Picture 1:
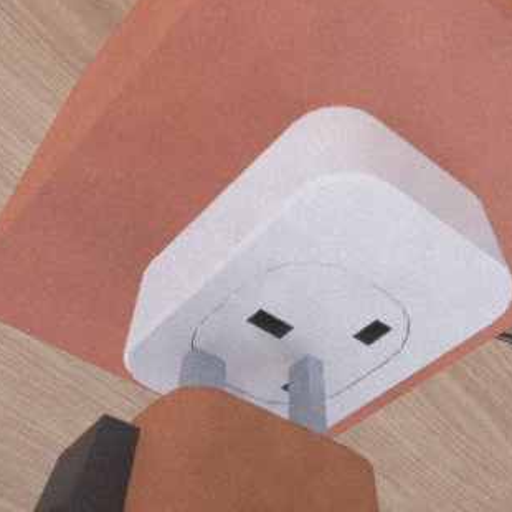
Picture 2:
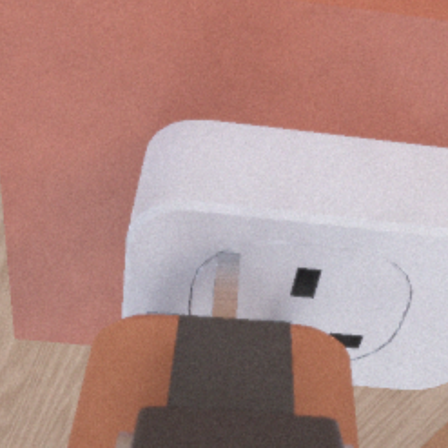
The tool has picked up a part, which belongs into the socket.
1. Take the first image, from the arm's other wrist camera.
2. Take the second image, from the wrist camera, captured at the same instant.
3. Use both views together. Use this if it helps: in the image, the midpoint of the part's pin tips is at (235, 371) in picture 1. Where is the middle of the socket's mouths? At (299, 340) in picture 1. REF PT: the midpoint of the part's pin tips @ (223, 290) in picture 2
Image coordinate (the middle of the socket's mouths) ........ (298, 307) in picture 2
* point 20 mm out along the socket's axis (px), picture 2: (302, 415)
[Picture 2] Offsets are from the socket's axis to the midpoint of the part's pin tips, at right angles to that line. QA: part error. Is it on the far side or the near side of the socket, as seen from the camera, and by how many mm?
Near side, 6 mm
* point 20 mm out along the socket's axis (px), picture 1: (302, 438)
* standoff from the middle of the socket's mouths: 1 mm
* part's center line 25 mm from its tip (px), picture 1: (226, 501)
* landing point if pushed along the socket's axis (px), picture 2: (224, 285)
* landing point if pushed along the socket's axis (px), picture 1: (235, 367)
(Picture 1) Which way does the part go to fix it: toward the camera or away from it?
Toward the camera, 9 mm.
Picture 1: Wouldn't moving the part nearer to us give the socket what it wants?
Yes
